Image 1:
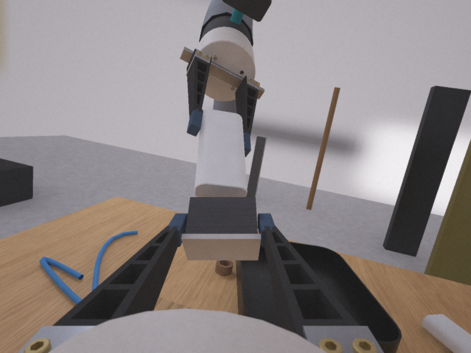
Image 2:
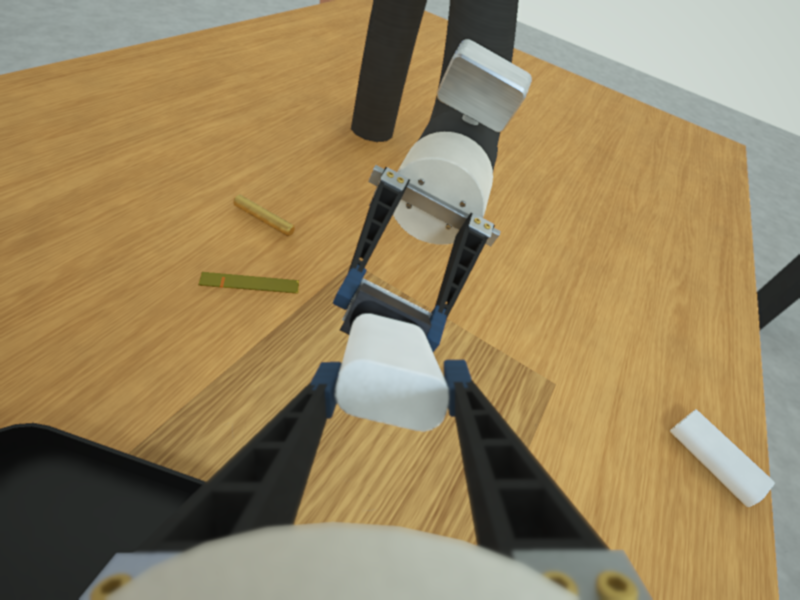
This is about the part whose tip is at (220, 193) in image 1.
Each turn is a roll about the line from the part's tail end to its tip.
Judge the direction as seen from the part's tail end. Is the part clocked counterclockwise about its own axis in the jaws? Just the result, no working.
no

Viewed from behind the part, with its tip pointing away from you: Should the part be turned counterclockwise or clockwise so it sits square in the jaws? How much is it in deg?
counterclockwise, 16°

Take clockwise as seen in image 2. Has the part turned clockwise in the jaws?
yes
